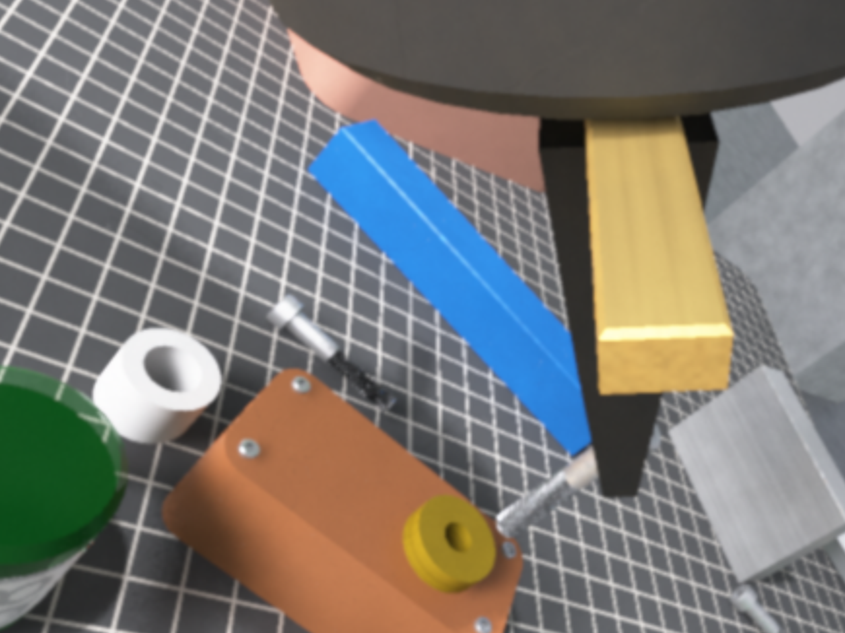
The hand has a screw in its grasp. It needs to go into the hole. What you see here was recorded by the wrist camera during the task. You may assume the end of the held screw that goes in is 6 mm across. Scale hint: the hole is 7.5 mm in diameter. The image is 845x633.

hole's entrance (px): [458, 537]
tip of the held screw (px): [506, 525]
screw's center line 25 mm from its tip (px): [585, 469]
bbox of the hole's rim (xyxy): [444, 522, 471, 552]
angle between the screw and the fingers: 44°
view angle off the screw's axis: 50°
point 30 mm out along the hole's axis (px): [545, 471]
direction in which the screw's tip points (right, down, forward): [-0.68, 0.57, 0.47]
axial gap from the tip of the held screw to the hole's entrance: 14.6 mm
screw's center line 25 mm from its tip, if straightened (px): [585, 468]
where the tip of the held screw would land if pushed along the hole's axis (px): [464, 556]

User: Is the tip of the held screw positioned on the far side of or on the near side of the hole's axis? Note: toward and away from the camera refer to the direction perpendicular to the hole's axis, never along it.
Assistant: near side

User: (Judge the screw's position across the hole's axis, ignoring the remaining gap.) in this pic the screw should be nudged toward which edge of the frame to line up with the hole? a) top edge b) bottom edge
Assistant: a

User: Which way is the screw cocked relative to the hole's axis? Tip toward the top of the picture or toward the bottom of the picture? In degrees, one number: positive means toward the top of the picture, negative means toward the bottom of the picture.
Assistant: 0

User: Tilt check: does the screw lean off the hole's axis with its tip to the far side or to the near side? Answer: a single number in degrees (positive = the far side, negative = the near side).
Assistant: 0
